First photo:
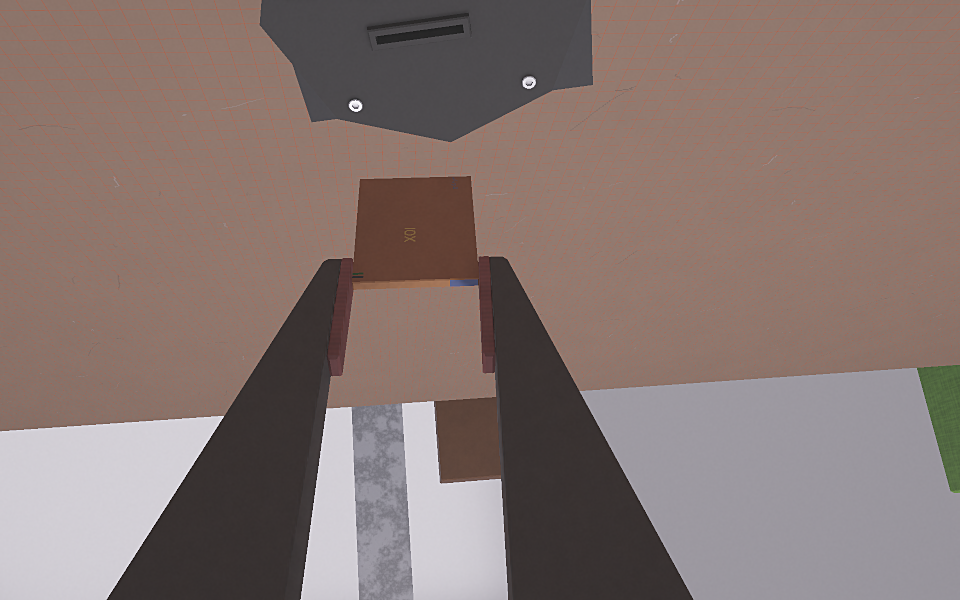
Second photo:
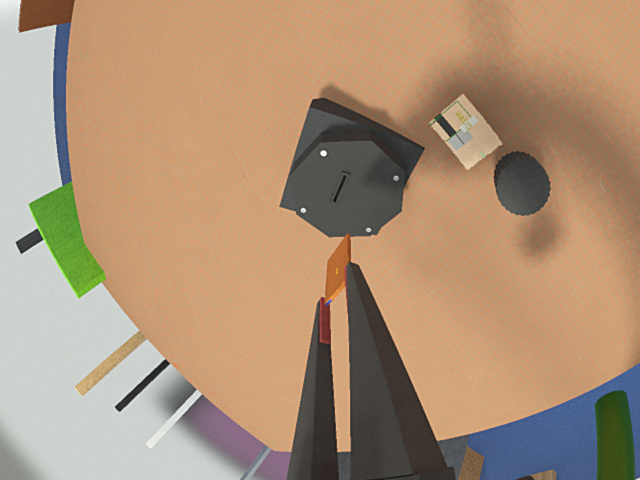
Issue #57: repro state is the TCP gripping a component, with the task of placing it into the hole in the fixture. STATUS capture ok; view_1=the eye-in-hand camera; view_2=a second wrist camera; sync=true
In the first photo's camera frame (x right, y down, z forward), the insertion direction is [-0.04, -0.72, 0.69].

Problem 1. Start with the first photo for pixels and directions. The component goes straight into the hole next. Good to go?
No. Turn the component 8° counterclockwise, as seen from its rear end. Then slide it straight in.
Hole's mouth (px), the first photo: (419, 34)
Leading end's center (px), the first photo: (415, 180)
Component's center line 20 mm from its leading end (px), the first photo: (415, 242)
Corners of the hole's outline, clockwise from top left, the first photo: (375, 36), (462, 24), (464, 32), (377, 44)
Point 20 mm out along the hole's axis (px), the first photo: (418, 72)
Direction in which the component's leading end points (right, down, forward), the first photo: [-0.06, -0.72, 0.69]
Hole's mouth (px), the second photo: (339, 189)
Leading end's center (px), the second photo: (338, 248)
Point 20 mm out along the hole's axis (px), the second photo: (339, 203)
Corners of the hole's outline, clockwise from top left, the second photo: (343, 174), (347, 176), (335, 202), (332, 201)
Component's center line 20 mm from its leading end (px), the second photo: (337, 274)
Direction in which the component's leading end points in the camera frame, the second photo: [0.07, -0.66, 0.75]
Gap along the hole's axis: 65.4 mm
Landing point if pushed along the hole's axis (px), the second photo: (339, 189)
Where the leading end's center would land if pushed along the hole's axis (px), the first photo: (419, 34)
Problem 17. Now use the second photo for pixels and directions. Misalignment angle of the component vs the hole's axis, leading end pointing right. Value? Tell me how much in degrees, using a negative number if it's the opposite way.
0
